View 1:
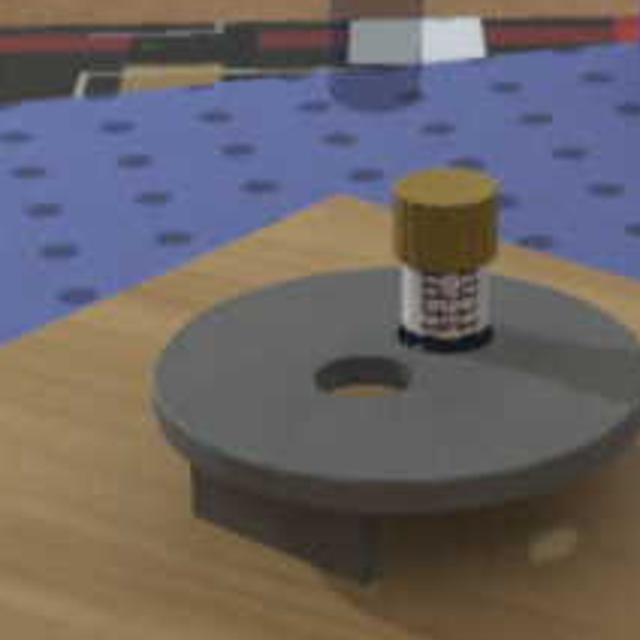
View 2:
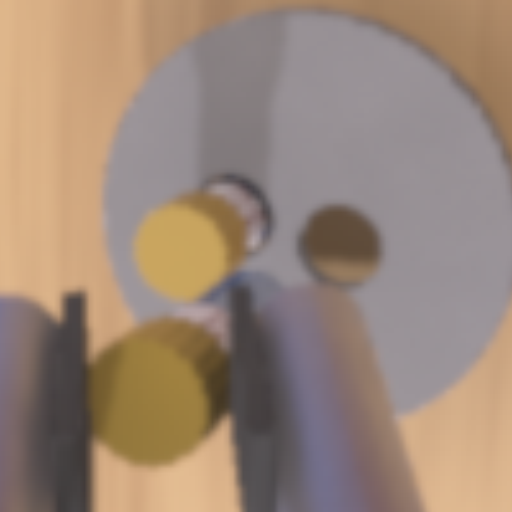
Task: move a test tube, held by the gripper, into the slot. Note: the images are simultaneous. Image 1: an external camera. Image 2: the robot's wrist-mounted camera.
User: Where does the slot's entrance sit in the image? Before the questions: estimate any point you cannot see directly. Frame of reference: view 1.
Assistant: (363, 377)
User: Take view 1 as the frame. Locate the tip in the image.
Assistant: (374, 97)
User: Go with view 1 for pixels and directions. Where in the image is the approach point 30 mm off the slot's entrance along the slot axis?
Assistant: (360, 165)
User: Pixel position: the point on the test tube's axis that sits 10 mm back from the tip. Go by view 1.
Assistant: (376, 23)
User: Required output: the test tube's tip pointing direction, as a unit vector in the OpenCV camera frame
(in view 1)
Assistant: [-0.02, 0.91, 0.41]
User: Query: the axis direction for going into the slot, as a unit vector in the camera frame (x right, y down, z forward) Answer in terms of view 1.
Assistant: [0.01, 0.93, 0.37]
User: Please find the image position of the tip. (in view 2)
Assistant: (253, 312)
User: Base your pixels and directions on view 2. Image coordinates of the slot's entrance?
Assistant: (339, 247)
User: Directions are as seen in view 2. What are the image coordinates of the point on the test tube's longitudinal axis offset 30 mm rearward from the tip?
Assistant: (171, 380)
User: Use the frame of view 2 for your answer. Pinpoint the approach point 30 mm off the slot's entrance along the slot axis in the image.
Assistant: (277, 306)
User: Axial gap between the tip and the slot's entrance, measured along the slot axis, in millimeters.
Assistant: 39.5 mm
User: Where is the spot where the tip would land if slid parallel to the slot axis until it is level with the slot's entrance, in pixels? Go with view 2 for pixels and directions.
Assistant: (338, 233)
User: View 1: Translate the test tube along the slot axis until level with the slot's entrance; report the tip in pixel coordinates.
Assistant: (378, 380)
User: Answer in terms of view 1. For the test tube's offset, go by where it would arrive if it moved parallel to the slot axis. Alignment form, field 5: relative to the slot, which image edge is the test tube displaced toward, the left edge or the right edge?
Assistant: Right edge
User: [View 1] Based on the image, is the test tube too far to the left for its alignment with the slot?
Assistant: No
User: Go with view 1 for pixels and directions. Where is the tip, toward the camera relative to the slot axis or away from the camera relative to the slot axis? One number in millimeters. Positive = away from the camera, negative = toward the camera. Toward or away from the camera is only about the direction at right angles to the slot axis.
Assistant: -1.0
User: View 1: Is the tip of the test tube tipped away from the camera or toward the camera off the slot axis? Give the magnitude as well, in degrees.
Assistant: Away, 3.0 deg
